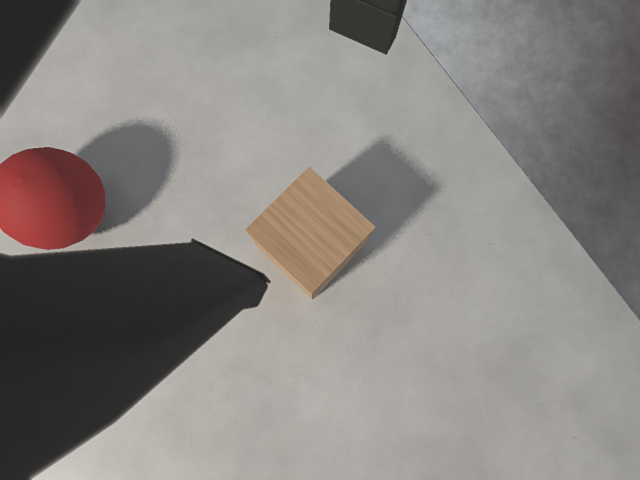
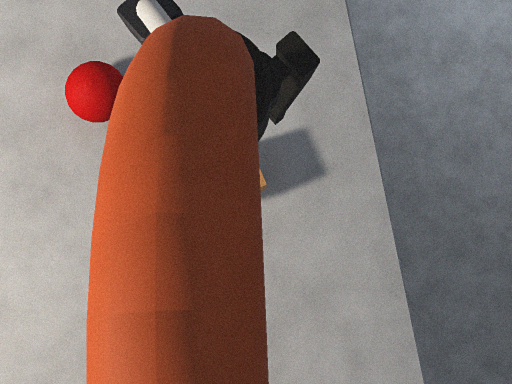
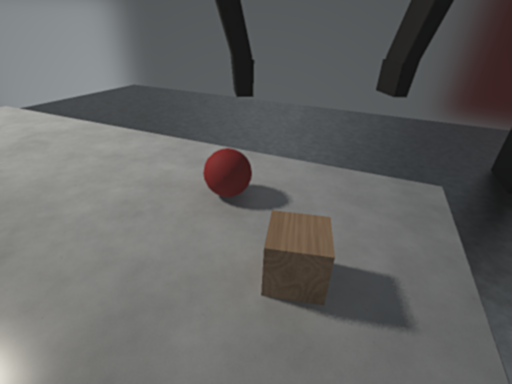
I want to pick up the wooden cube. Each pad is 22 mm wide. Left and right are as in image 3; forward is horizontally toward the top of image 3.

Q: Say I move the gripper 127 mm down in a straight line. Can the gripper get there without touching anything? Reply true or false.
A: true
